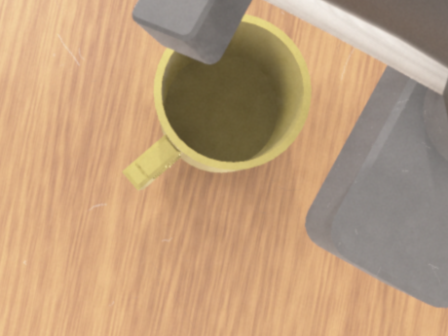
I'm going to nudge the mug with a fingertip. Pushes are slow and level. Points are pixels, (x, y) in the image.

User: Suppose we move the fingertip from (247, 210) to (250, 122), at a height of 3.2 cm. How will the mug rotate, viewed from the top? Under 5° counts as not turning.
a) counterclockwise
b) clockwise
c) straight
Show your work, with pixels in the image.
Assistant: In the image, it goes mostly up.
The center of mass is at (216, 110).
The push's line passes right of the center of mass.
Pushing up, right of the center of mass, turns it counterclockwise.
Answer: a
